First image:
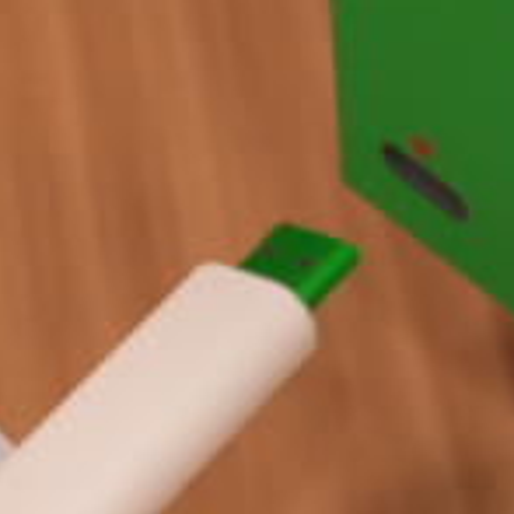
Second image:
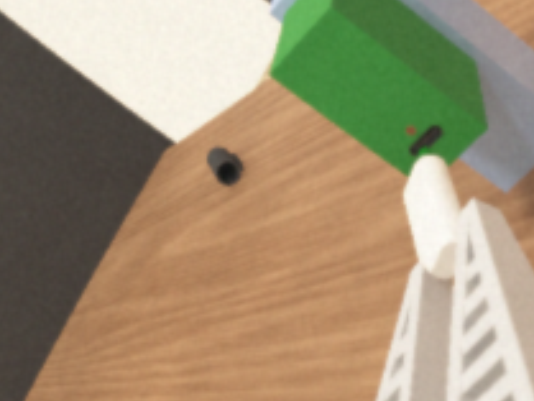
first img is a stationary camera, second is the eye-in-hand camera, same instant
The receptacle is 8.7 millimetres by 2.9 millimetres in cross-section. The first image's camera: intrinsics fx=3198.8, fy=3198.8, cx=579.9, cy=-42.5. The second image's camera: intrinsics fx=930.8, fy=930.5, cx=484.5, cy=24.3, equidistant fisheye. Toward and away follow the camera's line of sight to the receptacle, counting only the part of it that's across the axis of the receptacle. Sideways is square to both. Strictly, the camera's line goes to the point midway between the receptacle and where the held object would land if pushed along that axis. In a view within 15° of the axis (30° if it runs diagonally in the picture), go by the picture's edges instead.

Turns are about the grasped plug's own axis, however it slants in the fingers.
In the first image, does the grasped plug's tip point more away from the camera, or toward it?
away

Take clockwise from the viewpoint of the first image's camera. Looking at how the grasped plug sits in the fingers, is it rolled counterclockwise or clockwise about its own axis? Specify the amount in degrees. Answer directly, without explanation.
9° counterclockwise

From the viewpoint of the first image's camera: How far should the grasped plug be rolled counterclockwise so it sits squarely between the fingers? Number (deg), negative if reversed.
-9
